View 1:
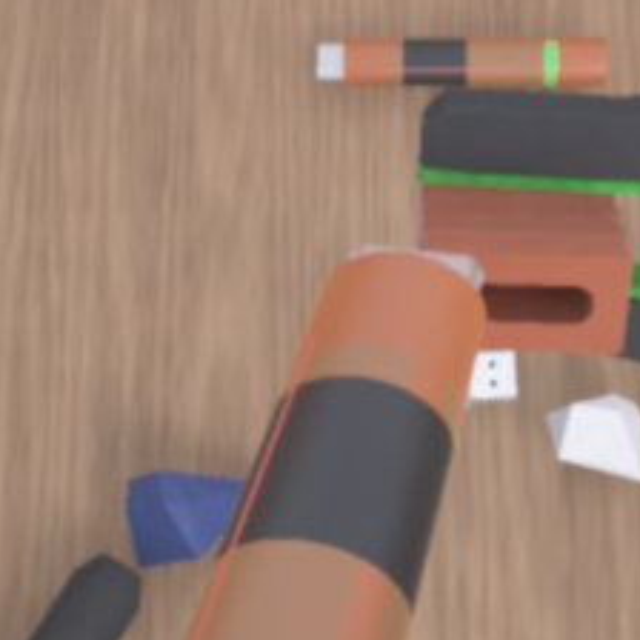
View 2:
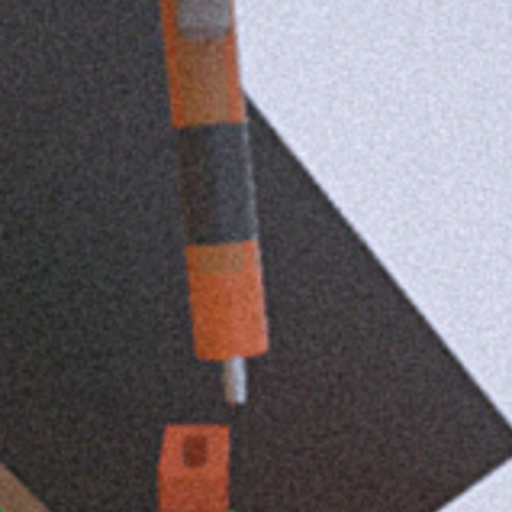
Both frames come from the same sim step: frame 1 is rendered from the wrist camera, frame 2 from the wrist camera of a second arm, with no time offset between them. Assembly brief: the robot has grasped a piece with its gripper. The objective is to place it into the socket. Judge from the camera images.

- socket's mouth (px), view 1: [524, 303]
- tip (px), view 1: [417, 264]
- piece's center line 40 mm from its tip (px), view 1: [308, 602]
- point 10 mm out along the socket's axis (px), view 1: [532, 362]
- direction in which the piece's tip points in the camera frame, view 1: [0.25, -0.60, 0.76]
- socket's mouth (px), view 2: [195, 450]
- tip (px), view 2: [236, 395]
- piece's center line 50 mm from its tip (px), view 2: [202, 56]
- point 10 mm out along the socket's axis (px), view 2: [195, 384]
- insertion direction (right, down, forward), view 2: [-0.02, 0.96, 0.29]
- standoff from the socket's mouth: 5 mm
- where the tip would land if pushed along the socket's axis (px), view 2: [236, 424]
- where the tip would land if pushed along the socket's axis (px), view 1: [416, 239]
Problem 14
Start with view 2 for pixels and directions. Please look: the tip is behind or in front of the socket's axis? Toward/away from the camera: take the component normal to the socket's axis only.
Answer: behind
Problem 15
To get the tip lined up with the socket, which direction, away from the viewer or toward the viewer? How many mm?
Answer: toward, 9 mm
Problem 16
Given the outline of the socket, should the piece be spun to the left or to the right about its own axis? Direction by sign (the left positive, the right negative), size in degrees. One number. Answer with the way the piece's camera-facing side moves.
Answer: -0.1
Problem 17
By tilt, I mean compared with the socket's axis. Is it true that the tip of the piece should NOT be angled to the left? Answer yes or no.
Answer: no
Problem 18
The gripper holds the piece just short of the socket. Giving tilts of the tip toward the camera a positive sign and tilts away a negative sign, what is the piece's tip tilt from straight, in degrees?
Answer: +10.1°
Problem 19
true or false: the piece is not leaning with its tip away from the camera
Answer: true
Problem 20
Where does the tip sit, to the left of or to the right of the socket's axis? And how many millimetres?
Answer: right, 6 mm
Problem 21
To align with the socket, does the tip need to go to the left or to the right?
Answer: left
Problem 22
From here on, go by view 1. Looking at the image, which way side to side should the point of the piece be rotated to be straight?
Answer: Left
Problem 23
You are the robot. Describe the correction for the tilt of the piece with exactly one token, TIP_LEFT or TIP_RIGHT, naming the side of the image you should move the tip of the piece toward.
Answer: TIP_LEFT
